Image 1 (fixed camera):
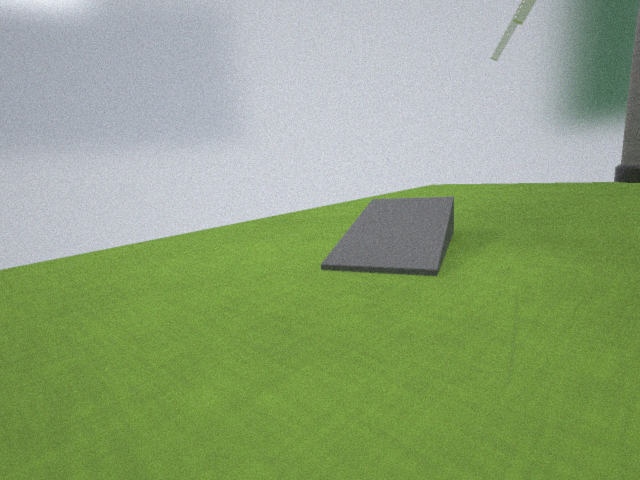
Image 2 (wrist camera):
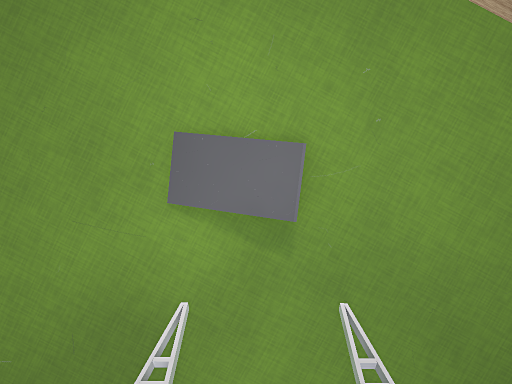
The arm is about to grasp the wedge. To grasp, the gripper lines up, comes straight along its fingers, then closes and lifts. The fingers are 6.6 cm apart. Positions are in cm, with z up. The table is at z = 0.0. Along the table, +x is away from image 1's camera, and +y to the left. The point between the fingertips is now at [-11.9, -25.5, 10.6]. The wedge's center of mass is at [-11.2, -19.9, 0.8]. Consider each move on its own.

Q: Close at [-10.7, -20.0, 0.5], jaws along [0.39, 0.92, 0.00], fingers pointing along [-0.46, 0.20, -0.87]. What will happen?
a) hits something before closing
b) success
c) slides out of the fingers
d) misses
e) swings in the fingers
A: b

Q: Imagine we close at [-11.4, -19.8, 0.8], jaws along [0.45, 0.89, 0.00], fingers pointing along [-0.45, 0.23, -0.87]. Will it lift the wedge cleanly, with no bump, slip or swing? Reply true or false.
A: true

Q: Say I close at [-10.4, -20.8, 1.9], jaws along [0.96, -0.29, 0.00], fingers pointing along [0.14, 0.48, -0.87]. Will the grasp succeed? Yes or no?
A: No

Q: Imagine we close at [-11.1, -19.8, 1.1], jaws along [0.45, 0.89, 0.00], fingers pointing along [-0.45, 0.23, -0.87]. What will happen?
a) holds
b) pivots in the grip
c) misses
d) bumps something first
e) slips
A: a

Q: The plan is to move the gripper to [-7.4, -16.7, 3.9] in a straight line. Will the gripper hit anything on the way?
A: No.

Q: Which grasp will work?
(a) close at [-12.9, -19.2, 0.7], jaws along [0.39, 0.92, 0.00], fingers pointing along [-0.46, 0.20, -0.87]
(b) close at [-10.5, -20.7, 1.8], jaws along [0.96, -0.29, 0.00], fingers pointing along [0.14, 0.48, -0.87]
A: (a)
